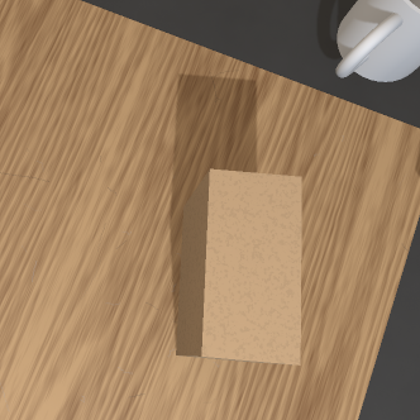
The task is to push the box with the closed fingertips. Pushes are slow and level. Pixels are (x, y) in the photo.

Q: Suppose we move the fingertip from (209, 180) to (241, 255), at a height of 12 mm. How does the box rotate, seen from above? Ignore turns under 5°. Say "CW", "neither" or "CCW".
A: CW
